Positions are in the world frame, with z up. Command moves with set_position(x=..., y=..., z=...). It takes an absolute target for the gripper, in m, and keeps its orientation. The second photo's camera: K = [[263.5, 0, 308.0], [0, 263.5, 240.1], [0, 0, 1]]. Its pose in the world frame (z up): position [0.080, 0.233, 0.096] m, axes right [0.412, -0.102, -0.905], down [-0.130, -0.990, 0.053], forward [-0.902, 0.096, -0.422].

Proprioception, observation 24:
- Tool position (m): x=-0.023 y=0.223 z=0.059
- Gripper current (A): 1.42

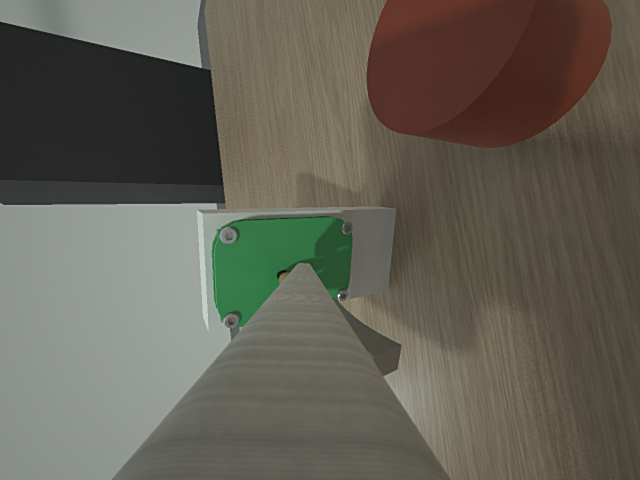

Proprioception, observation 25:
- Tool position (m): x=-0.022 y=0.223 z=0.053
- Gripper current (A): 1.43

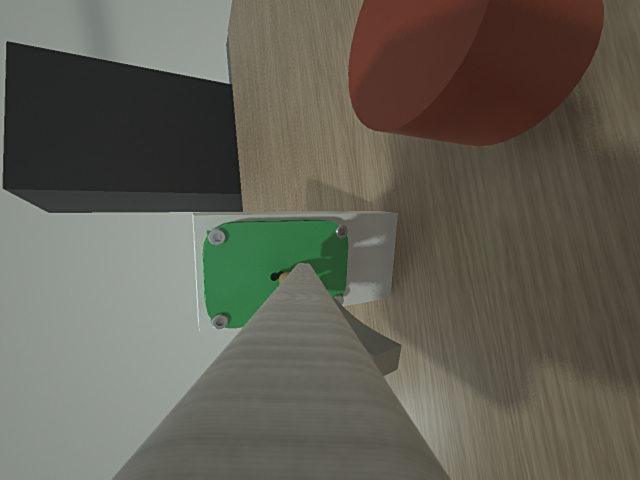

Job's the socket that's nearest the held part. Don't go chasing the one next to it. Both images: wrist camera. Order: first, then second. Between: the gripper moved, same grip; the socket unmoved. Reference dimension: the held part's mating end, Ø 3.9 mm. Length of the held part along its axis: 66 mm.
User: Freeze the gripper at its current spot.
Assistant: set_position(x=-0.022, y=0.223, z=0.053)
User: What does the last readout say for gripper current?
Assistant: 1.43 A
